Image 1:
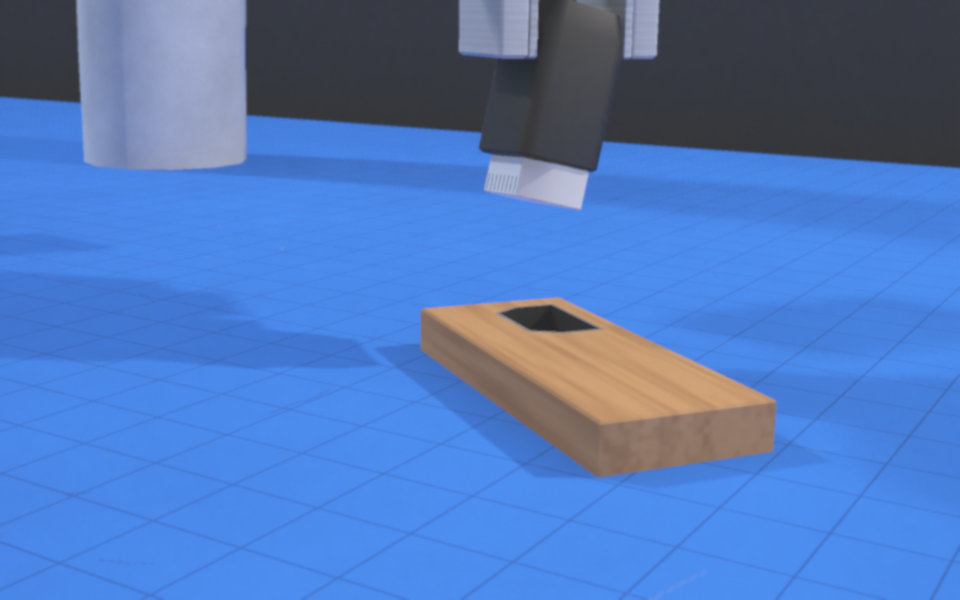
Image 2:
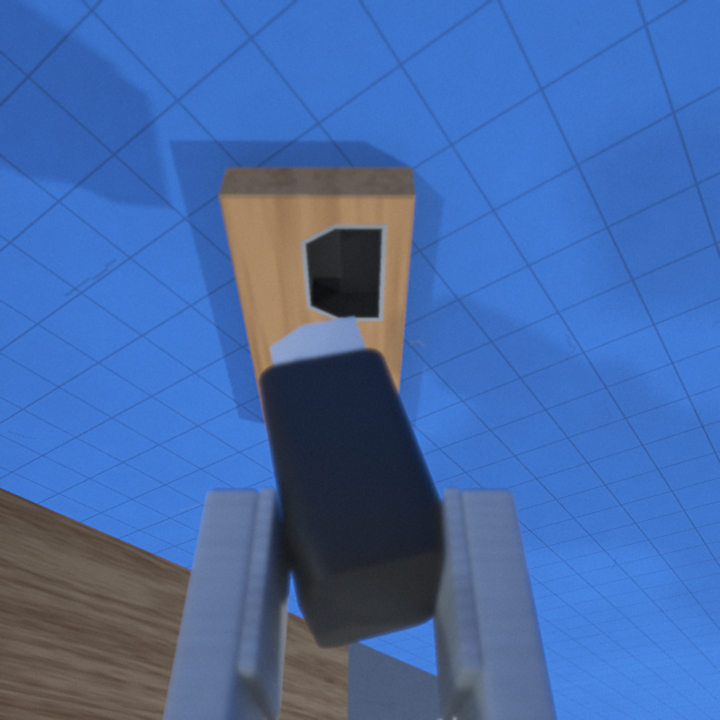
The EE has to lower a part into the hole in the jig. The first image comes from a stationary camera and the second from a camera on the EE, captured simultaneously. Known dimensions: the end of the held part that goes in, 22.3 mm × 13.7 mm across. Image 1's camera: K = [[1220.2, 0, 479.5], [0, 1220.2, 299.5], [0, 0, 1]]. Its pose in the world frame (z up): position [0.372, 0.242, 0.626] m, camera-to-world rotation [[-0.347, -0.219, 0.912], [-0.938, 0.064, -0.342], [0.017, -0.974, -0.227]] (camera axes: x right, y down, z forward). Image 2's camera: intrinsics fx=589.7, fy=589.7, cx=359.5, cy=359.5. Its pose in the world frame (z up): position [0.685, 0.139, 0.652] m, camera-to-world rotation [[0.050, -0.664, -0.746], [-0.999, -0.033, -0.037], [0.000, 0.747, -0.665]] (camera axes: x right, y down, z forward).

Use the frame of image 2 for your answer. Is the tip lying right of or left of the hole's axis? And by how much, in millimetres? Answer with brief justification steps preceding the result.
Tip at (315, 372), hole at (344, 276)
Gap along the axis ≈ 26.1 mm
Pushed straight in, it lands at (322, 272)
Its miss has a component of 22.3 px left
Scale that way ≈ 5.03 px/mm
Offset = 22.3 / 5.03 = 4.4 mm
Answer: 4.4 mm left
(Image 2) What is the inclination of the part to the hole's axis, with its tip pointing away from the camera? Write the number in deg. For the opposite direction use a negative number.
5
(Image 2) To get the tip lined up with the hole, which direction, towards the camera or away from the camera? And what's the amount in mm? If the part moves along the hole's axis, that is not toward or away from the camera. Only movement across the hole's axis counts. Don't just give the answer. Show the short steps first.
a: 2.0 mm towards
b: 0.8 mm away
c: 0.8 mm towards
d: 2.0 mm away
Image 2: tip at (315, 372), hole at (344, 276)
Image 1: tip at (527, 199), hole at (544, 319)
Let g be the gap along the axis, d the offset away from image 2's camera, and s the offset to the right in image 2
s ≈ -4.4 mm
In image 2 it looks 16.3 mm out along the axis: 0.65 g + 0.76 d + 0.02 s = 16.3
In image 1 it looks 25.1 mm out along the axis: 0.97 g - 0.22 d + 0.09 s = 25.1
Solving: g = 26.1 mm, d = -0.8 mm
Answer: b
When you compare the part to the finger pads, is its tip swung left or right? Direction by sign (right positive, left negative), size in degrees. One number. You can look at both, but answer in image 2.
-14
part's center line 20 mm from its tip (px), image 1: (547, 106)
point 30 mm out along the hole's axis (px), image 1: (548, 181)
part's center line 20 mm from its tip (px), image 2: (341, 467)
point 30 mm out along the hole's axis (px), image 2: (341, 394)
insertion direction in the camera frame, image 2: [0.00, -0.75, 0.67]
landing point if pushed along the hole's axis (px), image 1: (524, 319)
